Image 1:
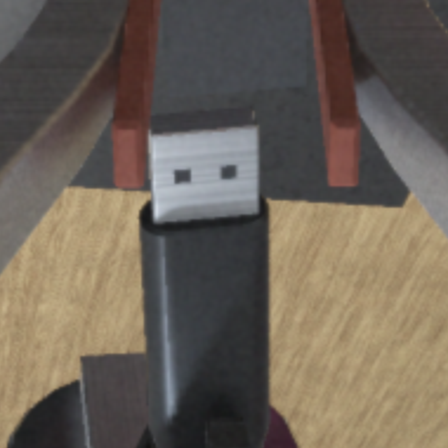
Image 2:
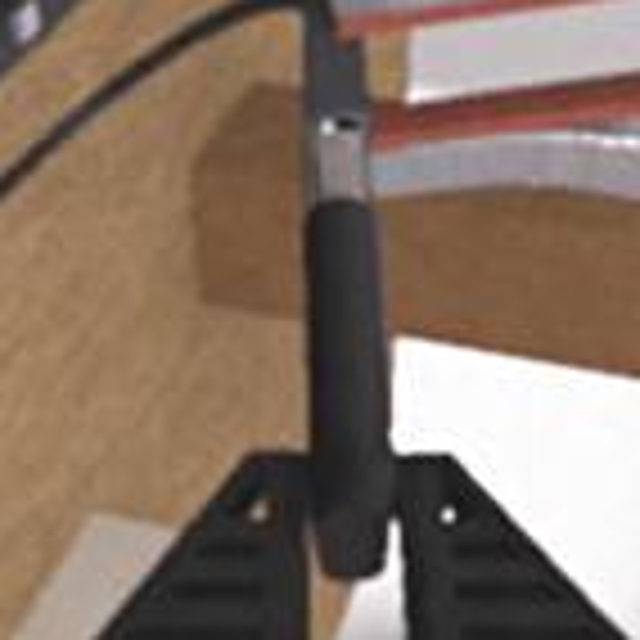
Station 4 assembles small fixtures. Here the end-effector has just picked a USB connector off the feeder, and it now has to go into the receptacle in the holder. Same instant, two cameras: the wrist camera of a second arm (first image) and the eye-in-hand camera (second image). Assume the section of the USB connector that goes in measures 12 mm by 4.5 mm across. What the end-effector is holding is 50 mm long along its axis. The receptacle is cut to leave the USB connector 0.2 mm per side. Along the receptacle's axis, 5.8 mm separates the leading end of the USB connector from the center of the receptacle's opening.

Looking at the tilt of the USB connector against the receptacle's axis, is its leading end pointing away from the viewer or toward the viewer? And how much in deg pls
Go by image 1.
0°
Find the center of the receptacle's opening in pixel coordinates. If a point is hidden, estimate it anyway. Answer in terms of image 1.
(233, 74)
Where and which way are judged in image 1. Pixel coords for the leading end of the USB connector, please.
(202, 120)
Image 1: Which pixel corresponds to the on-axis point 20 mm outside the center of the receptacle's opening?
(235, 222)
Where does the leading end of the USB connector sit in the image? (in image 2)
(336, 171)
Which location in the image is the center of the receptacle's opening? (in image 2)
(336, 162)
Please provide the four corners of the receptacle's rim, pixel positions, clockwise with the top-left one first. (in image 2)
(315, 120), (358, 119), (356, 202), (315, 203)
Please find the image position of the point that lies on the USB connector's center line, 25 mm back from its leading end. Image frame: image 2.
(344, 338)
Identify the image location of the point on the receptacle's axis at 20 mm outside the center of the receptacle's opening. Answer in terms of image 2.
(342, 286)
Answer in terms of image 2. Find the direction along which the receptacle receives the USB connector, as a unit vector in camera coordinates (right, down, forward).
[0.00, -0.80, 0.60]
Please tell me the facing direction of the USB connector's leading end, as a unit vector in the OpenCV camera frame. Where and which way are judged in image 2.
[0.00, -0.80, 0.60]
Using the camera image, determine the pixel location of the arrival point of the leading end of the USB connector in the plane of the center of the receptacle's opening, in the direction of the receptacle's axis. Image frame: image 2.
(335, 138)
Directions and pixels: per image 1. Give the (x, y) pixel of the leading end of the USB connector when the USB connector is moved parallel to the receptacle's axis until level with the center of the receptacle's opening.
(201, 76)
